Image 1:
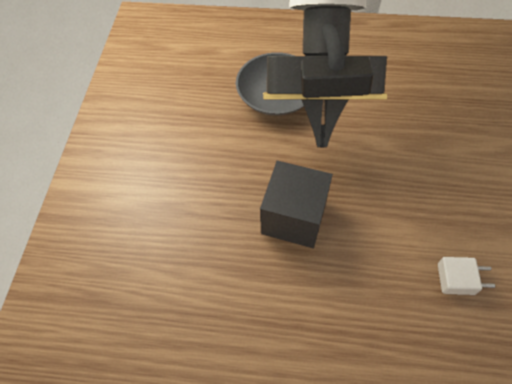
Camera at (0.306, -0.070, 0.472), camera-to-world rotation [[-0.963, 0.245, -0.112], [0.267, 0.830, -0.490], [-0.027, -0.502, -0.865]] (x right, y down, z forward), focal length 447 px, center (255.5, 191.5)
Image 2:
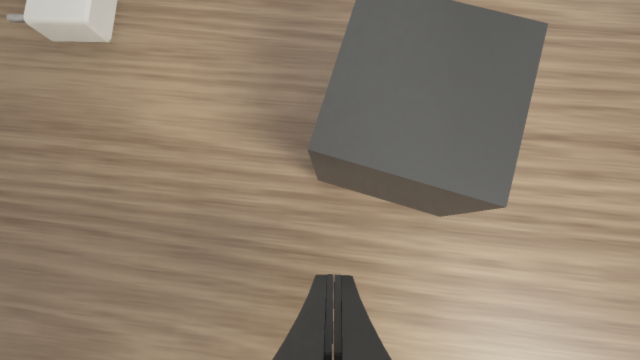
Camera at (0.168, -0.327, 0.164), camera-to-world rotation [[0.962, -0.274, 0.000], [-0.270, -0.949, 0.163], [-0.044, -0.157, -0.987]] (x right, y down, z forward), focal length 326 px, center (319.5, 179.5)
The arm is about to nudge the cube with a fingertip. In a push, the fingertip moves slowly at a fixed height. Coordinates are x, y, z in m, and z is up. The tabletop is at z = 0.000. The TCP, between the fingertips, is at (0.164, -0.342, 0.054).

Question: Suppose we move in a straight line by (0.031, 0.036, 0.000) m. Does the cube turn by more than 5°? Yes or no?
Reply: No

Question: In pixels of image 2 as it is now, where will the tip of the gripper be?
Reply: (392, 149)
